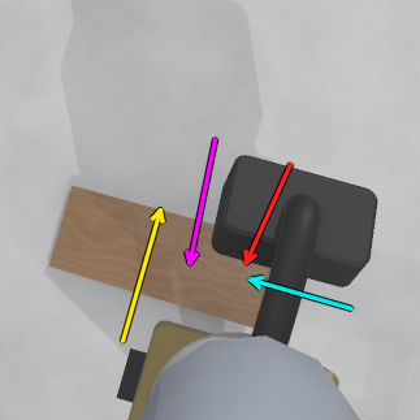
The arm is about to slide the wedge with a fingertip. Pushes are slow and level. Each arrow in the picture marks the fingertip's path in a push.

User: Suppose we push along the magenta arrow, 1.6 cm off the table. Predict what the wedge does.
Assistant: It slides along with almost no turn.
